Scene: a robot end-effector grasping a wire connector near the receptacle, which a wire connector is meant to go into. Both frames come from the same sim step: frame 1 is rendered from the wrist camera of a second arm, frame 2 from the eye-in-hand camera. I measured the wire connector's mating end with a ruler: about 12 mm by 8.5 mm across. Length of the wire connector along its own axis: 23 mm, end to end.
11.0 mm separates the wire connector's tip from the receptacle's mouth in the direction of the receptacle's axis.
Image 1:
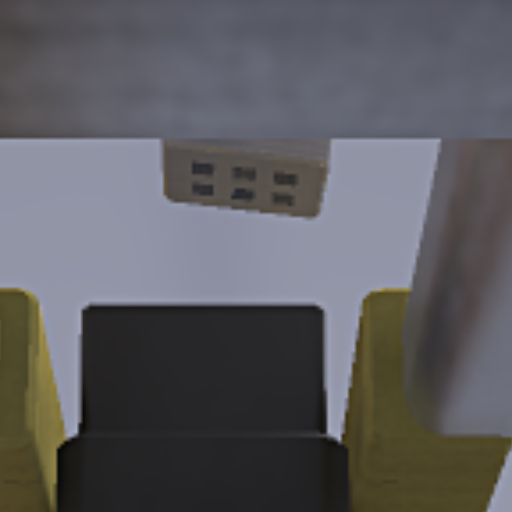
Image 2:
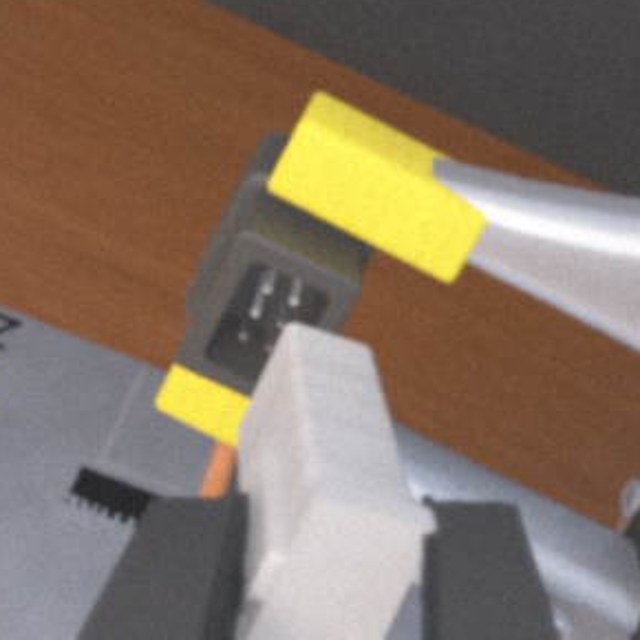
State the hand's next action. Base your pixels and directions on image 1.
Swing the wire connector's back end 6 deg left and 9 deg away from the camera, pivoting on its tip. Shift the wire connector 2.9 mm left and 4.2 mm away from the camera. Then guide it straight in.
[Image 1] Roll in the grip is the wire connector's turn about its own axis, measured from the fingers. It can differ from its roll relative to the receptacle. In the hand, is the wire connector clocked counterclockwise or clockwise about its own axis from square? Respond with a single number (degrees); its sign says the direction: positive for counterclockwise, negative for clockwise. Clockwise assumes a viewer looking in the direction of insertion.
-25
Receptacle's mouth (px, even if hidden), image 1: (204, 352)
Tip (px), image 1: (243, 184)
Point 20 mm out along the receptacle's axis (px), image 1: (205, 115)
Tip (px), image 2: (303, 390)
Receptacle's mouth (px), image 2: (266, 327)
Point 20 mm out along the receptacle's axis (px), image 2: (231, 466)
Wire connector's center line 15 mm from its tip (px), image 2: (322, 509)
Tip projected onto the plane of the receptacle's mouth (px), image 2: (315, 321)
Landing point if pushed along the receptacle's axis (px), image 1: (243, 321)
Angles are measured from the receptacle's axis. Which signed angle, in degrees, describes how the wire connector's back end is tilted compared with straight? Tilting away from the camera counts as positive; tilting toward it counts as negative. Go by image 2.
-4°
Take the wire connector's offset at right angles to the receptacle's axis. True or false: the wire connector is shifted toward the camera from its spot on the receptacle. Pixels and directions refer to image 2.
True
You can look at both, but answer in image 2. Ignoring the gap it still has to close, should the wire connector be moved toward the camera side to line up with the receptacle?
No
